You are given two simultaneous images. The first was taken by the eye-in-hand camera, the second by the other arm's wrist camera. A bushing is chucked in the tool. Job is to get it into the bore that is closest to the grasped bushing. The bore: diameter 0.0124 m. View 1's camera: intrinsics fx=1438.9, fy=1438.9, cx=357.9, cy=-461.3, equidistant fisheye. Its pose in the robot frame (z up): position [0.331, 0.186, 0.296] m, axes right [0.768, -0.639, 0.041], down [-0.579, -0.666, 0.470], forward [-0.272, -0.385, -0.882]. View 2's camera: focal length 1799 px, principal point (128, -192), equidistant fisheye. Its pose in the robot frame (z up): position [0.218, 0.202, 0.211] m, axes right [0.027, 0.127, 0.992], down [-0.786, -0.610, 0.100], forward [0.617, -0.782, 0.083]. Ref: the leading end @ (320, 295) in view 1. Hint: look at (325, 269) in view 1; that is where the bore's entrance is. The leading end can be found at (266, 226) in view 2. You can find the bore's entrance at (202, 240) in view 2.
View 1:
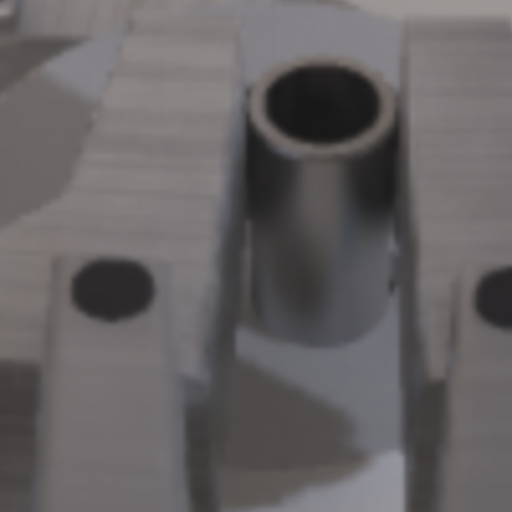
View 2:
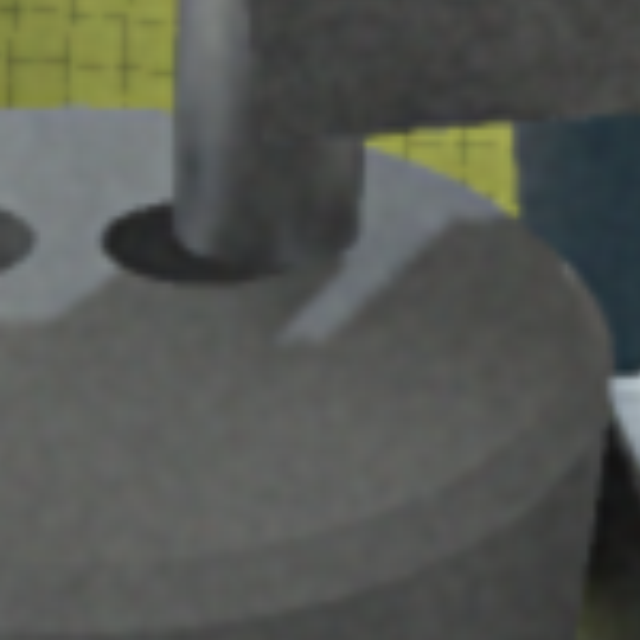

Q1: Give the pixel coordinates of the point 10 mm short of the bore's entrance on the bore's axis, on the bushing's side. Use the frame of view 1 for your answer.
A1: (326, 193)
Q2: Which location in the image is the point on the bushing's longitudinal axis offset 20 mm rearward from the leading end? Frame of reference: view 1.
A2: (322, 132)
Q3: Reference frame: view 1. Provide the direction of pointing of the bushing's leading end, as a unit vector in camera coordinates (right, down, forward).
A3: [-0.02, 0.93, 0.37]
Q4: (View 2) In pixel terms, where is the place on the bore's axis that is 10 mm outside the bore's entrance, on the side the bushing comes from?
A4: (206, 84)
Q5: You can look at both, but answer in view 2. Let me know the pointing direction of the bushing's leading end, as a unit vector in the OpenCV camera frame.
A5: [-0.01, 0.98, 0.19]
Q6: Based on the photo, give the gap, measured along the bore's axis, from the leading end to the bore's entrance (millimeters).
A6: 1 mm
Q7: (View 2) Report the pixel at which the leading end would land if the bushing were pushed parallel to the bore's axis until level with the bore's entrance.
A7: (265, 242)
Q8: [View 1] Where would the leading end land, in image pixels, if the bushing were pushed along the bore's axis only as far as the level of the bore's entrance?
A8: (320, 302)
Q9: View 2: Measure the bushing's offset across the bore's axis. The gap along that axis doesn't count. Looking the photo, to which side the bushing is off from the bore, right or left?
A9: Right
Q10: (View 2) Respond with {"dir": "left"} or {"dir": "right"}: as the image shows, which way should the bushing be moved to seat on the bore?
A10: {"dir": "left"}
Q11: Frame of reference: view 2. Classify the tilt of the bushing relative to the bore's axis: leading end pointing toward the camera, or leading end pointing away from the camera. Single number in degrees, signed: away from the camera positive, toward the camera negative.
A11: 0
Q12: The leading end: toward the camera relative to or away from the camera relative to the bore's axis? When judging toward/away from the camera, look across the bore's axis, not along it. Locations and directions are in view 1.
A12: Toward
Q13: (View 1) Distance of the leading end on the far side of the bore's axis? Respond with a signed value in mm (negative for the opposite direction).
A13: -4
